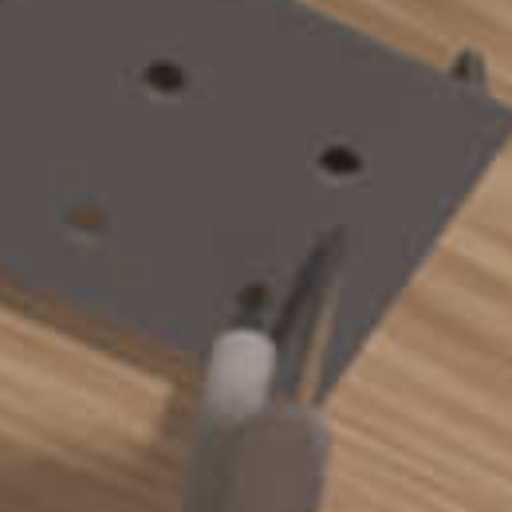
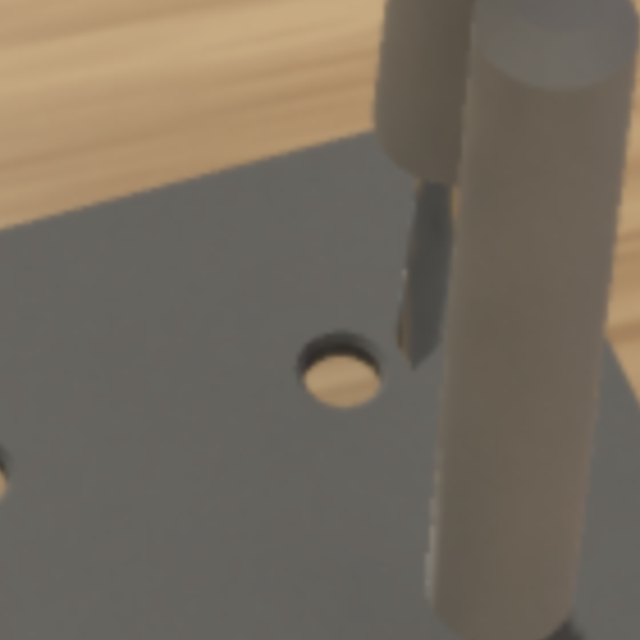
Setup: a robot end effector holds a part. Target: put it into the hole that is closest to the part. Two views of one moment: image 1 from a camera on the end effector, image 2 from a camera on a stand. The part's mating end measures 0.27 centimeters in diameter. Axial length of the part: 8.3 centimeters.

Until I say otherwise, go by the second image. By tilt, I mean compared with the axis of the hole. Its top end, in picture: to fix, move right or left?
left
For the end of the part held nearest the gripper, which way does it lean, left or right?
right
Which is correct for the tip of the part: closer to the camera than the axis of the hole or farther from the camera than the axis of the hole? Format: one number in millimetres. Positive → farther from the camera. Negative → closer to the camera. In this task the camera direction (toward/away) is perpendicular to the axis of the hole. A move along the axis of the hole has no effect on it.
-3
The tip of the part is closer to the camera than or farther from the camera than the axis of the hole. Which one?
Closer
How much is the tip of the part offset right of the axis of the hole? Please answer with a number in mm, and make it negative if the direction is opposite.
+4
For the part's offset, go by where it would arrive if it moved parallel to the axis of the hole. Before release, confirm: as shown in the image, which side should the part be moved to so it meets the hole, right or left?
Left
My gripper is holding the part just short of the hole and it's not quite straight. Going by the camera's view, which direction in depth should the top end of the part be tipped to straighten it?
Away from the camera
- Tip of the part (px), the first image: (341, 221)
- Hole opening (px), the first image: (339, 166)
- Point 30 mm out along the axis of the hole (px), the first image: (324, 329)
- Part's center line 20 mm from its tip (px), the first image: (311, 347)
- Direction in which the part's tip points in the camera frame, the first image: [0.16, -0.51, 0.84]
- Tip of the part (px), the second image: (413, 366)
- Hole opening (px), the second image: (342, 369)
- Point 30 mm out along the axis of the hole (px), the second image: (360, 59)
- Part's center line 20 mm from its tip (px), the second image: (435, 210)
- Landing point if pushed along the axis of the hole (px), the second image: (410, 410)
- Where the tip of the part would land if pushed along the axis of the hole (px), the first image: (343, 200)
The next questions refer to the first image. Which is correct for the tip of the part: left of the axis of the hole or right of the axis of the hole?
Right
